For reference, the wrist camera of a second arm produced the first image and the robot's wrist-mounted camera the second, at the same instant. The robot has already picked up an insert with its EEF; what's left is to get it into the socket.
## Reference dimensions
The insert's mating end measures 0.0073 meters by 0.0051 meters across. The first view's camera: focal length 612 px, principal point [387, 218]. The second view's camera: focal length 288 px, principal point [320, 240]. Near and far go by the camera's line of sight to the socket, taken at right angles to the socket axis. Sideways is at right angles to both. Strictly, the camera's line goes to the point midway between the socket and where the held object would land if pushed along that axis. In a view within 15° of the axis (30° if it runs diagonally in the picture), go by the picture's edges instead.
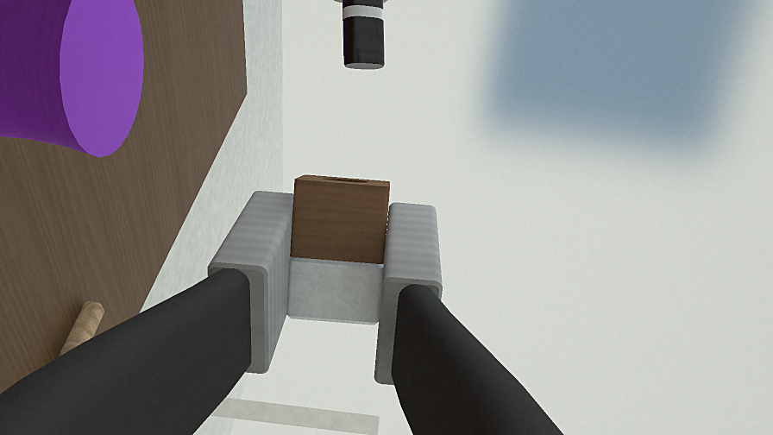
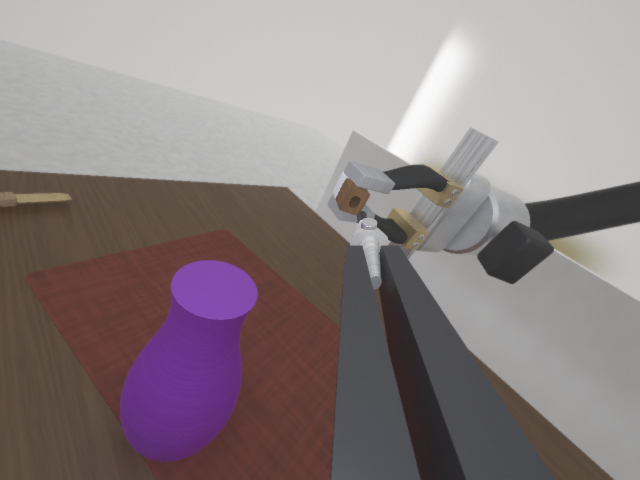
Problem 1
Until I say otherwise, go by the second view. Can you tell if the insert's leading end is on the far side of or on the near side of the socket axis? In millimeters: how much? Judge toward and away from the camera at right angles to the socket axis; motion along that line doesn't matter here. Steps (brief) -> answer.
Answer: The second view: leading end at [361, 216], socket at [354, 202]
The first view: leading end at [364, 66], socket at [344, 180]
Let g be the gap along the axis, d the offset away from the second view's camera, and s the offset to the right in the second view
s ≈ 0.3 mm
In the second view it looks 8.5 mm out along the axis: 0.53 g + 0.85 d = 8.5
In the first view it looks 20.2 mm out along the axis: 1.0 g - 0.05 d - 0.05 s = 20.2
Solving: g = 20.1 mm, d = -2.5 mm
=> near side, 2.5 mm
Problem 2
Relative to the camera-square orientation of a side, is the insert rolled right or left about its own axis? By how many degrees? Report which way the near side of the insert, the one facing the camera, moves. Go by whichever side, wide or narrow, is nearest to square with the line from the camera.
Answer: right, 16°
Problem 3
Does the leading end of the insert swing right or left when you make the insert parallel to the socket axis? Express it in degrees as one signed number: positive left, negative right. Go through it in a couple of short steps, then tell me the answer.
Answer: Leading end at [361, 216]
30 mm back along its center line: [369, 253]
If it were straight, that would be at [377, 250]
The difference has a component of 9.2 px left
At about 2.21 px/mm, that's 9.2 / 2.21 = 4.2 mm
Its back end leans asin(4.2 / 30) = 8° that way, so its leading end points right
=> +8
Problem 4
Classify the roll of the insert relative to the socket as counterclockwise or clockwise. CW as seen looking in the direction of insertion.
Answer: counterclockwise
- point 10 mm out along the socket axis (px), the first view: [348, 123]
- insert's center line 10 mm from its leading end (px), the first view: [363, 8]
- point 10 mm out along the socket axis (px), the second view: [358, 210]
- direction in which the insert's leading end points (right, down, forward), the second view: [0.00, -0.63, 0.77]
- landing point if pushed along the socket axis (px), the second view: [353, 198]
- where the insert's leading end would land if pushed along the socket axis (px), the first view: [355, 180]
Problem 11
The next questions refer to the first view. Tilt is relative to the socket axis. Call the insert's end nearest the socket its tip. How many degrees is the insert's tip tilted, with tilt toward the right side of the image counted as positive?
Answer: 5°
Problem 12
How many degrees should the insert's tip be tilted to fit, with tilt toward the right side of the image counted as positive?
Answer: -5°
